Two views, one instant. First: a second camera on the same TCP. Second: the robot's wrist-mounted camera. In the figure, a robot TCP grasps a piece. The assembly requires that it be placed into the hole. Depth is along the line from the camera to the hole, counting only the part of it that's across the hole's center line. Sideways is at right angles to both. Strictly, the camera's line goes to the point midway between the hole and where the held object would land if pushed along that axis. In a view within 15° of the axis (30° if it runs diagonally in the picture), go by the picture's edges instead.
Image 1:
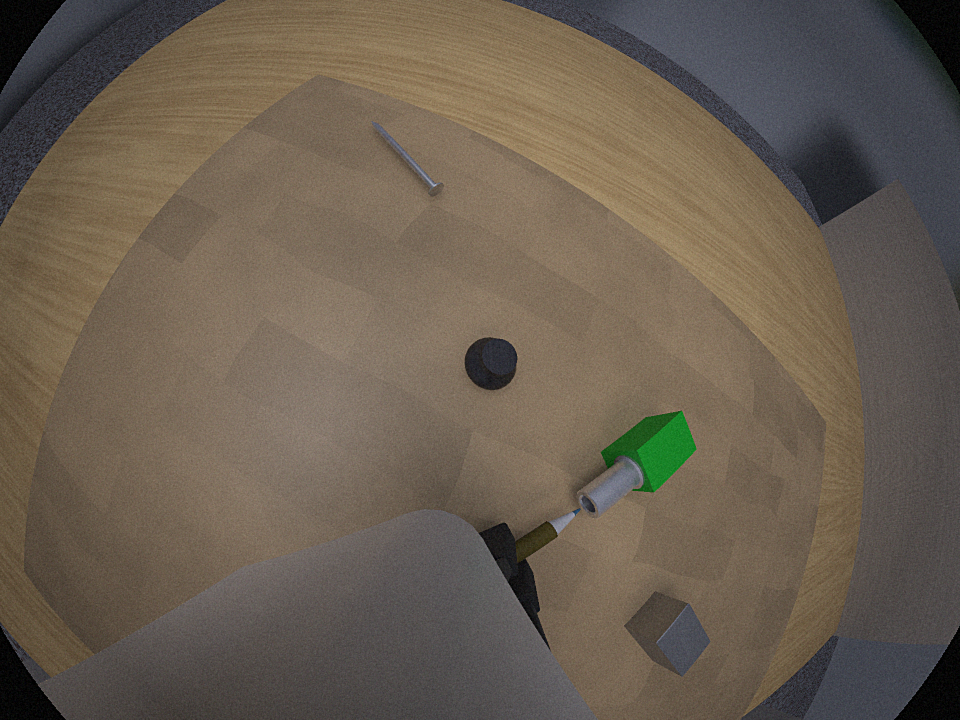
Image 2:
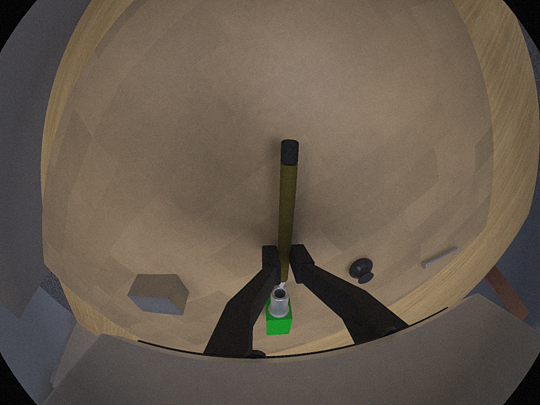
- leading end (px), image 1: (580, 508)
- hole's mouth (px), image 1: (587, 505)
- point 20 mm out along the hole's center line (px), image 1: (553, 529)
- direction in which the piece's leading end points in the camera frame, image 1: [0.85, -0.38, 0.36]
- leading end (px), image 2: (281, 290)
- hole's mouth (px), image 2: (280, 292)
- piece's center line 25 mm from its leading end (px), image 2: (282, 271)
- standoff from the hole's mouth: 4 mm
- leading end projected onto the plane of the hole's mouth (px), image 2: (280, 292)
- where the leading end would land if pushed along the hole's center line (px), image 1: (586, 504)

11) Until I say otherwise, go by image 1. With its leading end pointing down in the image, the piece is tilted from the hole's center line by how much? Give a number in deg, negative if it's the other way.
0

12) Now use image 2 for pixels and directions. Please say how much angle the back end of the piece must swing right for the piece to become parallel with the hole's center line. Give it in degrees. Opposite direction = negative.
0
